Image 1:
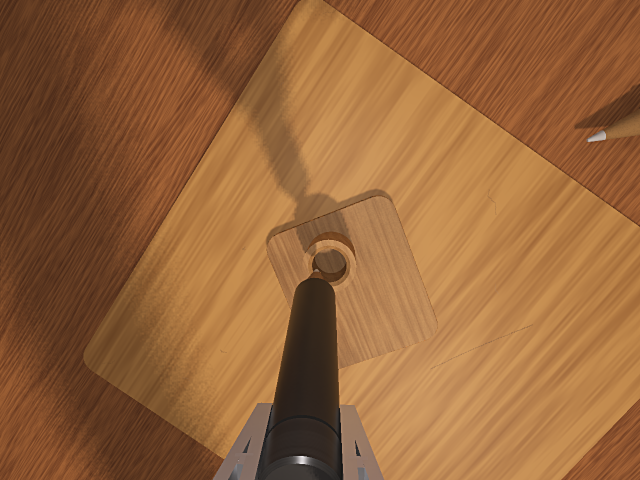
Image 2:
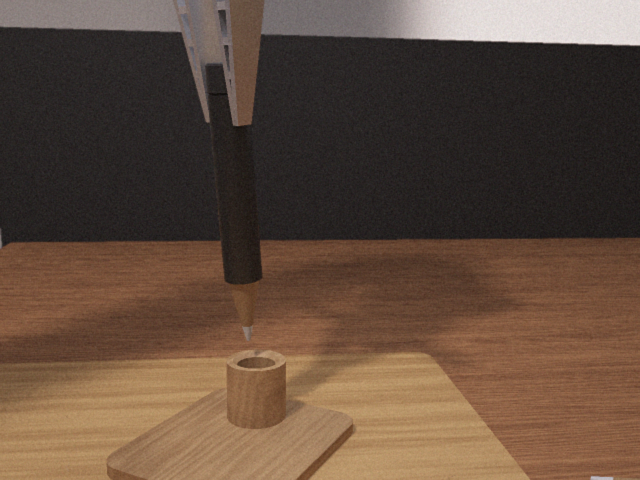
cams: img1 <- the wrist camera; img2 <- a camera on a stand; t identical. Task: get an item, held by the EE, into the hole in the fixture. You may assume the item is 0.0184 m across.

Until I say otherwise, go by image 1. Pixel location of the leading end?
(316, 270)

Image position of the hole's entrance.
(329, 266)

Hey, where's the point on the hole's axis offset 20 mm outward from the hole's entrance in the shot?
(327, 275)

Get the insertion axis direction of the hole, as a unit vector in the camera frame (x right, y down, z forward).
[0.08, -0.17, 0.98]

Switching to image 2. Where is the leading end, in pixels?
(248, 340)

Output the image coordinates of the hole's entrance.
(256, 359)

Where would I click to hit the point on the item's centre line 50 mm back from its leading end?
(240, 244)

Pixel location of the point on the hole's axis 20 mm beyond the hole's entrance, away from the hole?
(256, 321)

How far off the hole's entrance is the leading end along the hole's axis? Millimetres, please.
9 mm

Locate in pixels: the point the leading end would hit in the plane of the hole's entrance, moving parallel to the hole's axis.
(248, 356)

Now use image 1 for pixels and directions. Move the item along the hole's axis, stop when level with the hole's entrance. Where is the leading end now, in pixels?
(317, 266)

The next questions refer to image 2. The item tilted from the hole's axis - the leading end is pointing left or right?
Right

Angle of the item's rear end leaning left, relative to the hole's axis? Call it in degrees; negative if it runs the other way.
+4

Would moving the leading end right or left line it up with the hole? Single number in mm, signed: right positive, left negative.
+4

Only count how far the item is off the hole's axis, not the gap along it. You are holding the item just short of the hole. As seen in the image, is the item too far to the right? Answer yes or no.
No

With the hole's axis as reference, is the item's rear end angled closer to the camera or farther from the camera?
Closer

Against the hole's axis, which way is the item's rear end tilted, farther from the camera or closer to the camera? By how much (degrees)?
Closer, 6°

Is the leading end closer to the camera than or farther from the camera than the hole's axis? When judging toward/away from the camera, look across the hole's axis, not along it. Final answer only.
Farther

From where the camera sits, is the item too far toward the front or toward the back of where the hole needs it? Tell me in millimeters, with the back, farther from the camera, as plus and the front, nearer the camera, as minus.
+5 mm
